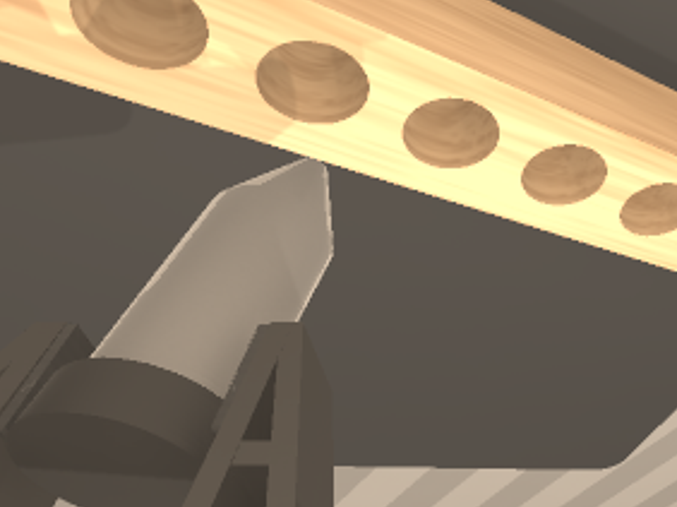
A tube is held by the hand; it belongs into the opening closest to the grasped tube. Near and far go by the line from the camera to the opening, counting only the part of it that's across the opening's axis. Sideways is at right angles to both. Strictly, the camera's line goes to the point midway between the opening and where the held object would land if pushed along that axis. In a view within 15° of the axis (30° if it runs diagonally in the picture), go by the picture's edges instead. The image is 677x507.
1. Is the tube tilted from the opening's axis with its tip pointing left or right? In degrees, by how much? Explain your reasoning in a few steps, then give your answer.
Tip at [313, 168]
50 mm back along its center line: [174, 383]
If it were straight, that would be at [285, 412]
The difference has a component of 113.6 px left
At about 7.9 px/mm, that's 113.6 / 7.9 = 14.4 mm
Its tail end leans asin(14.4 / 50) = 17° that way, so its tip points right
So: right, 17°
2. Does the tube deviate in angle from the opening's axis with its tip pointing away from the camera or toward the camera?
away
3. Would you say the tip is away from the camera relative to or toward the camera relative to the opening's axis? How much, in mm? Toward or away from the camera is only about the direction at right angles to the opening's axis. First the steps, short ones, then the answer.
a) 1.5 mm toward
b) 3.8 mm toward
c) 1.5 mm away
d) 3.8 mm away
Tip at [313, 168], opening at [313, 84]
Gap along the axis ≈ 19.9 mm
Pushed straight in, it lands at [320, 100]
Its miss has a component of 14.4 px away from the camera
Scale that way ≈ 3.77 px/mm
Offset = 14.4 / 3.77 = 3.8 mm
So: d
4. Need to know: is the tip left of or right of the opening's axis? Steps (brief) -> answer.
Tip at [313, 168], opening at [313, 84]
Gap along the axis ≈ 19.9 mm
Pushed straight in, it lands at [320, 100]
Its miss has a component of 9.0 px right
Scale that way ≈ 5.32 px/mm
Offset = 9.0 / 5.32 = 1.7 mm
So: right
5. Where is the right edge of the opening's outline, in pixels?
[369, 93]
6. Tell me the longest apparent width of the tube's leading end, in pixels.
29 px
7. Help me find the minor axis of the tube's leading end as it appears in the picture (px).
20 px
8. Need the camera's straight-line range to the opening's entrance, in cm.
16.4 cm
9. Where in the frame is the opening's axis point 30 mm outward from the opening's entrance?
[300, 193]
